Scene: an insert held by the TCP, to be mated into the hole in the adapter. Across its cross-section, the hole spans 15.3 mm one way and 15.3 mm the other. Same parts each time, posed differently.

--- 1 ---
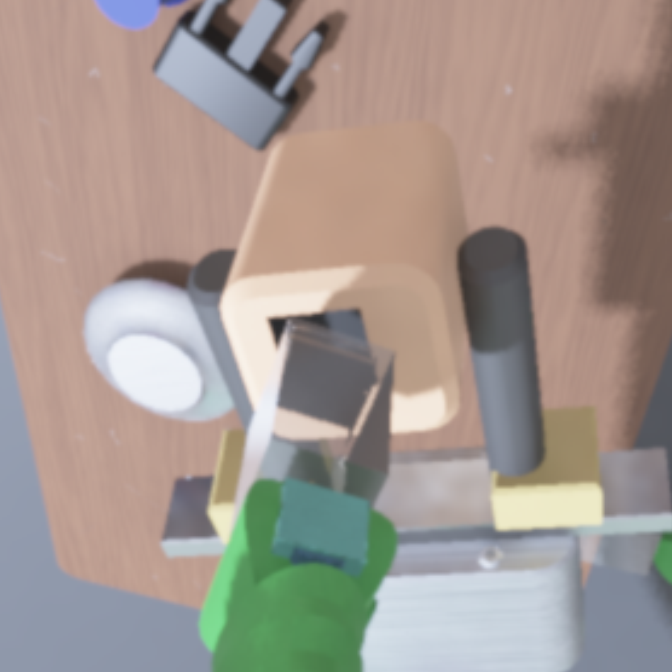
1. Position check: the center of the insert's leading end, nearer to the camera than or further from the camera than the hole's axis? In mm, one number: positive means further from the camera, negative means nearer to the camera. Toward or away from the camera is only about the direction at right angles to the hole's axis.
-0.4
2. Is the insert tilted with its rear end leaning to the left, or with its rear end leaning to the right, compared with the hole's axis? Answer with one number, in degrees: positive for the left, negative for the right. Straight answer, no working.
-3
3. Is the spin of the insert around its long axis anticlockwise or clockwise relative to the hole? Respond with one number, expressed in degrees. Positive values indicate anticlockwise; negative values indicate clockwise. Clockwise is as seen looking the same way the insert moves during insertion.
-31
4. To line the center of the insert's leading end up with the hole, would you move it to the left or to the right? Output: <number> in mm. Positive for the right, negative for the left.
-0.3

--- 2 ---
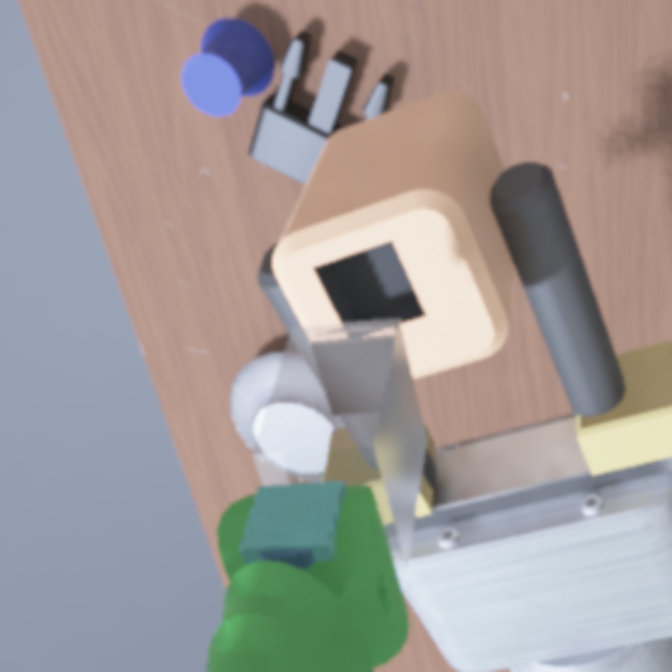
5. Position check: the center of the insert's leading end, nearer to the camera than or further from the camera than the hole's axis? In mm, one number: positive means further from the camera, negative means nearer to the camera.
-1.9
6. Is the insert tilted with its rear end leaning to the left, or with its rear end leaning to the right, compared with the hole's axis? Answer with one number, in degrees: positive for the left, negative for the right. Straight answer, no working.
-2
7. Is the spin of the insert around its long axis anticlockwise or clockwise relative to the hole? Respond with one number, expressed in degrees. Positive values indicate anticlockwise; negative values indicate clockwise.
-13
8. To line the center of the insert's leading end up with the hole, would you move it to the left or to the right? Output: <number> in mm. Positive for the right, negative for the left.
-2.7

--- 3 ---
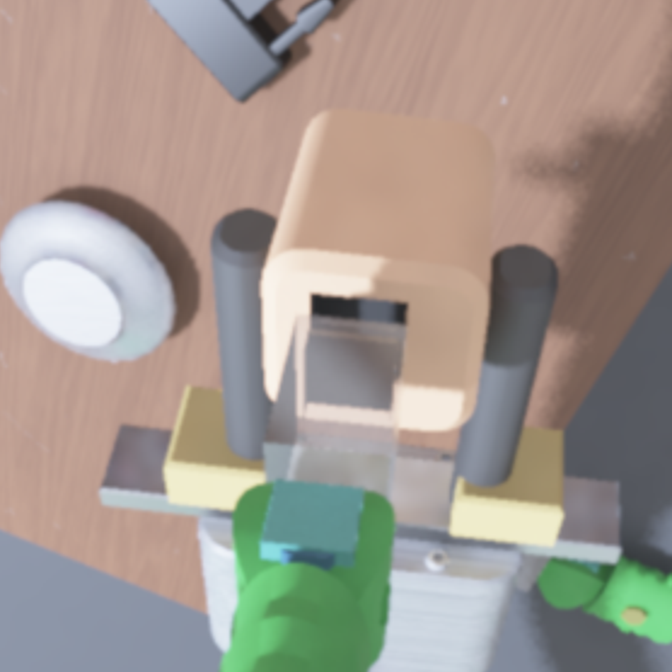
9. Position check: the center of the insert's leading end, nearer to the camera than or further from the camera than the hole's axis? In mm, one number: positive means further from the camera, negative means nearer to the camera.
0.0
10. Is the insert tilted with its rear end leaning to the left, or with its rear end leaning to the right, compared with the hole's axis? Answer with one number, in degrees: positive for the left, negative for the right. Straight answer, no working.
0
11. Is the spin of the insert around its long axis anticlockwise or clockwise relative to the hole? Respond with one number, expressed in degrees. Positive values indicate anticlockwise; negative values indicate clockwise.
0
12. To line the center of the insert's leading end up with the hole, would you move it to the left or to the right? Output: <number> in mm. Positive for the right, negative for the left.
0.0

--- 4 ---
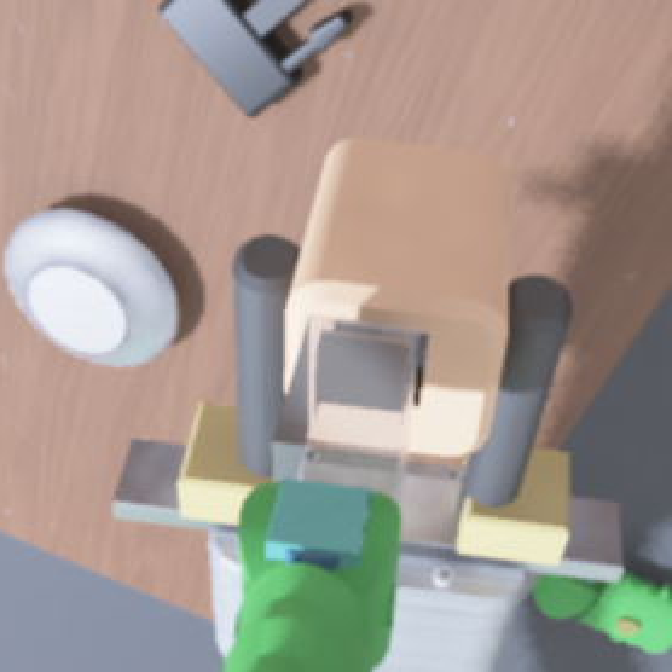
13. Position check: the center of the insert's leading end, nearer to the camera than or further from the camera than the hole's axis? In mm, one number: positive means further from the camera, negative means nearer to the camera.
-5.6
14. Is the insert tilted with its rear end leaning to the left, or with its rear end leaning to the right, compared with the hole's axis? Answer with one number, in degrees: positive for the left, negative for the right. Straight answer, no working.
+2
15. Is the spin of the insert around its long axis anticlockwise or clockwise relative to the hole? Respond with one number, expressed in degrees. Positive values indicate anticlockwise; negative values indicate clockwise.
+1
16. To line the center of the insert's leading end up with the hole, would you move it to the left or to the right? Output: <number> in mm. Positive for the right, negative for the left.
+1.9

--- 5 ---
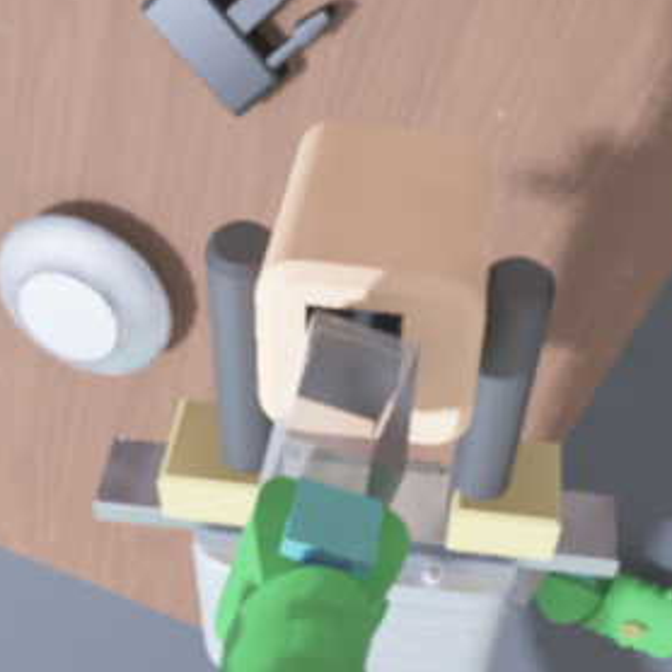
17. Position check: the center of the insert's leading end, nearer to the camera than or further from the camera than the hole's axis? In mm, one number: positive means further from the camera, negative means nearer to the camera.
+0.3
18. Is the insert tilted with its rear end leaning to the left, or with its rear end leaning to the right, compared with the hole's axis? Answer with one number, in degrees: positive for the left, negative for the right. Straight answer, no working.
0
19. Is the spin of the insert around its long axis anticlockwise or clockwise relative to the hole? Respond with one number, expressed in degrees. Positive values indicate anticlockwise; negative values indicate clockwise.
-16
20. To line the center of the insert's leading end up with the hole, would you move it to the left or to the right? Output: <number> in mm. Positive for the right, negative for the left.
+0.1
